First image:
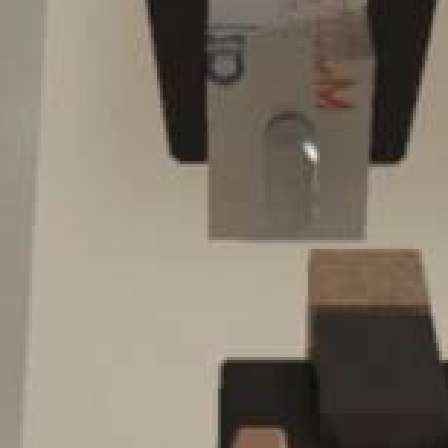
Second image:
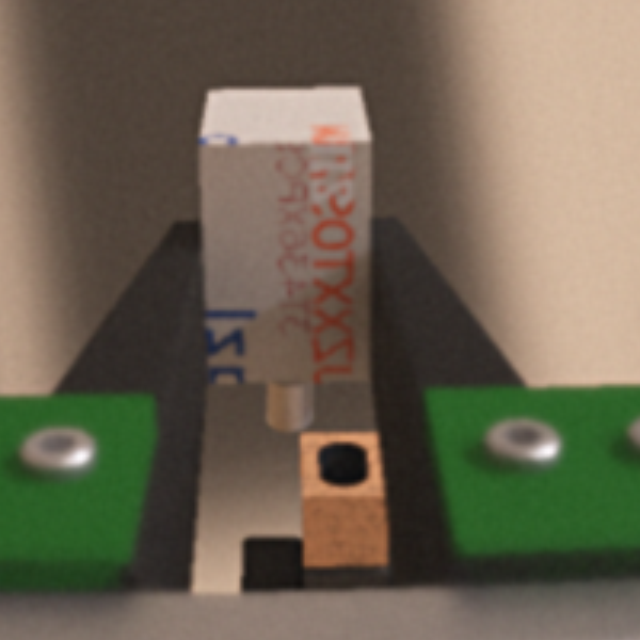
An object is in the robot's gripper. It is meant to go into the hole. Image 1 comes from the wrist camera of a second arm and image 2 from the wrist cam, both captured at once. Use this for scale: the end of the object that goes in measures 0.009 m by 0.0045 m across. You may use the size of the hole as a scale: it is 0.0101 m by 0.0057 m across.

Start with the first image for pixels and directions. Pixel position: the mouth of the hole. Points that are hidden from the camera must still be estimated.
[360, 320]

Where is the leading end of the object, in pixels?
[291, 191]

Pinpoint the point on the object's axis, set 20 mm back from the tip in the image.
[285, 101]

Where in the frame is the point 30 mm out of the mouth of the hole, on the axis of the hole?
[341, 167]

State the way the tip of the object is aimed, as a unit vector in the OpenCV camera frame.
[0.03, 0.57, -0.82]

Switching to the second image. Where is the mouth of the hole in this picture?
[343, 463]

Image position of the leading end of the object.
[289, 411]

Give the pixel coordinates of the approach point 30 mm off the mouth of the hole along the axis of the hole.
[343, 207]

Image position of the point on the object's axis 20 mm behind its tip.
[286, 228]

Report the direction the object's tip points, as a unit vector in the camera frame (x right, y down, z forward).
[0.01, 0.92, 0.38]

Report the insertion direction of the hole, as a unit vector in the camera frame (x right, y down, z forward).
[0.01, 0.92, 0.38]

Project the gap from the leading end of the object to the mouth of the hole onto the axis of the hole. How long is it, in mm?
10.4 mm

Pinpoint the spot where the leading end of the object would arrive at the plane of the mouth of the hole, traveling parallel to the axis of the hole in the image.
[291, 497]

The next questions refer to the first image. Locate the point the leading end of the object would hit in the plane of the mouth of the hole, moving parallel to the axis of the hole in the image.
[294, 248]

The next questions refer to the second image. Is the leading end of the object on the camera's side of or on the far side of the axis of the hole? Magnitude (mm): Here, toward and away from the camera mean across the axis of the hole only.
7.0 mm to the camera's side
